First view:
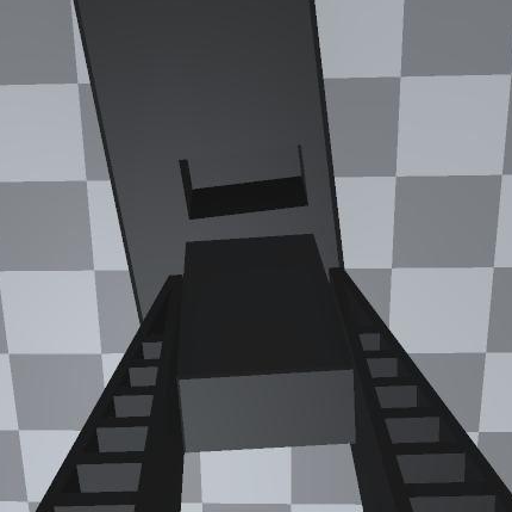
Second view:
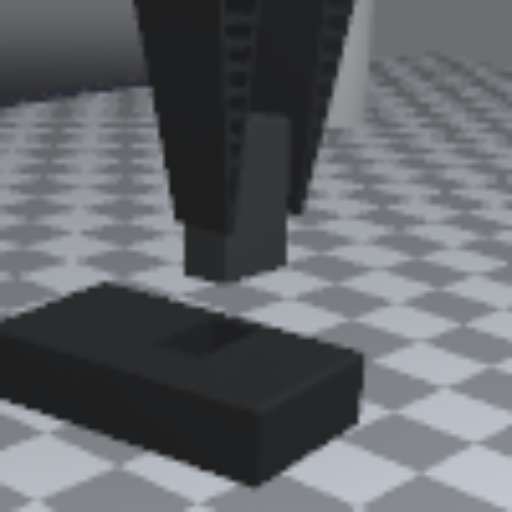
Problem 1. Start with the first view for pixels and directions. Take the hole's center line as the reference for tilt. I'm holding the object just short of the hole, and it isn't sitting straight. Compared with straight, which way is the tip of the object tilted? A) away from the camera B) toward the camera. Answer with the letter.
A
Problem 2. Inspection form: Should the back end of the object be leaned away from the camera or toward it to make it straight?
The back end should be leaned 3° away from the camera.
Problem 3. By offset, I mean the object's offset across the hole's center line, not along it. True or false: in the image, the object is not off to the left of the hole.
True
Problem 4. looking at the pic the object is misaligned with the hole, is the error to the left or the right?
to the right
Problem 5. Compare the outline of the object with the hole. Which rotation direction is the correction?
Counterclockwise
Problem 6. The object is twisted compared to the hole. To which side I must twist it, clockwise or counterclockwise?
Counterclockwise
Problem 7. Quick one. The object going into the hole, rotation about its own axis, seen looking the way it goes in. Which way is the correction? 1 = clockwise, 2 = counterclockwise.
2
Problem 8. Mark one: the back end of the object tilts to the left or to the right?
right
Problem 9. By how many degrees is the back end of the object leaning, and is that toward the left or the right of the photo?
2°, toward the right.
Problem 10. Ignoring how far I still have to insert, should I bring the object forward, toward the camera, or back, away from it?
I should bring it forward.
